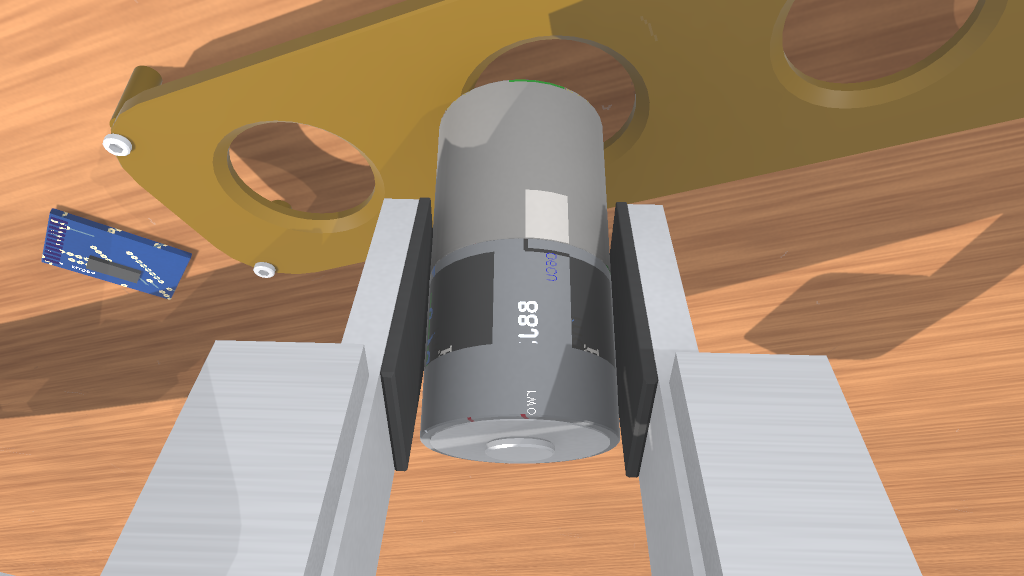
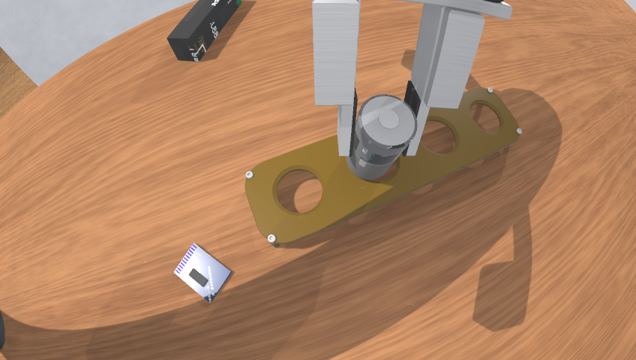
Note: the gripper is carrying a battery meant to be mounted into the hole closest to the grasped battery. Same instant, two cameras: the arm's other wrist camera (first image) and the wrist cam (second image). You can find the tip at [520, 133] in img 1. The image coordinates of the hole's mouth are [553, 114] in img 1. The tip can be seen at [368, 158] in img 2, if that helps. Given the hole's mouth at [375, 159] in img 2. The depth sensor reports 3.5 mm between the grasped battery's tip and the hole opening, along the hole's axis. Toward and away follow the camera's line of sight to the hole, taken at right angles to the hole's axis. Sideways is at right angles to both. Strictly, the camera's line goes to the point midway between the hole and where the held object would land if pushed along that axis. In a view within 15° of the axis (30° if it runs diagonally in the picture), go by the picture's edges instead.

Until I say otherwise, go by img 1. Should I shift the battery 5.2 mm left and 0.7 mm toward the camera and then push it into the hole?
No. That move goes the wrong way. Tilt the battery's back end 7.5° toward the camera, pivoting on its tip. Shift the battery 5.2 mm right and 0.7 mm toward the camera. Then guide it straight in.
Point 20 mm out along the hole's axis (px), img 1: [554, 211]
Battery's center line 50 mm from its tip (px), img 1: [519, 444]
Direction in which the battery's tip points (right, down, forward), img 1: [0.01, -0.90, 0.43]
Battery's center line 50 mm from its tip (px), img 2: [388, 119]
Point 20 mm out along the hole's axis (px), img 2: [381, 143]
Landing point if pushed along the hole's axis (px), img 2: [367, 161]
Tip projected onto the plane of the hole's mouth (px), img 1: [521, 117]
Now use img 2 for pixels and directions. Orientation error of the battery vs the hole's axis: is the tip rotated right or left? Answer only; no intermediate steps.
Left
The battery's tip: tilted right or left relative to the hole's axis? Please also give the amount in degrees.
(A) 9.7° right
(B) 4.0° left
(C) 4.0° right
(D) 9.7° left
B
